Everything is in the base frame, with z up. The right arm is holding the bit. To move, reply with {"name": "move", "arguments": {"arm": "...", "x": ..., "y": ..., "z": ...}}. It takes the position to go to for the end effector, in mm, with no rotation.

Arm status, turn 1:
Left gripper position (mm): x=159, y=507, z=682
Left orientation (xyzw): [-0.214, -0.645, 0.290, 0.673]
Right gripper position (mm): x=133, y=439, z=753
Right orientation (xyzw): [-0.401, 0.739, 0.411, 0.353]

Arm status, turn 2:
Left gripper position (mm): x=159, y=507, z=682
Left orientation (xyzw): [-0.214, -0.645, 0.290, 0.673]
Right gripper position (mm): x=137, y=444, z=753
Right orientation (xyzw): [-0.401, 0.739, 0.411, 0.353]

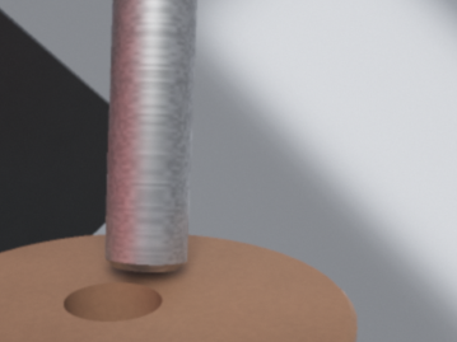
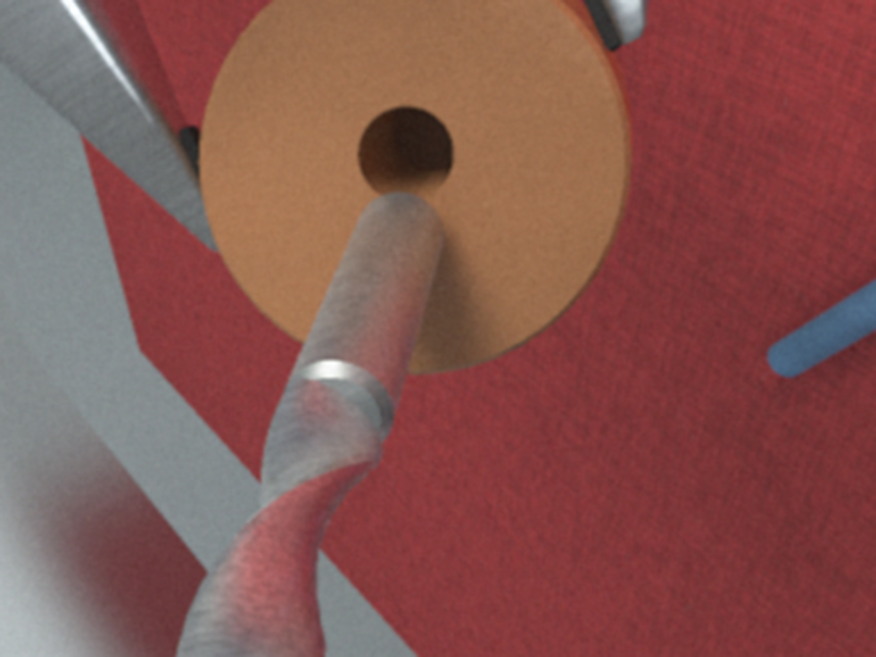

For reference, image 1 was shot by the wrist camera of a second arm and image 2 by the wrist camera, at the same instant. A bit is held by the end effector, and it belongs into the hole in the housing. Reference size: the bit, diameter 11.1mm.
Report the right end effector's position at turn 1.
x=133, y=439, z=753
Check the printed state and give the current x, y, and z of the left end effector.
x=159, y=507, z=682
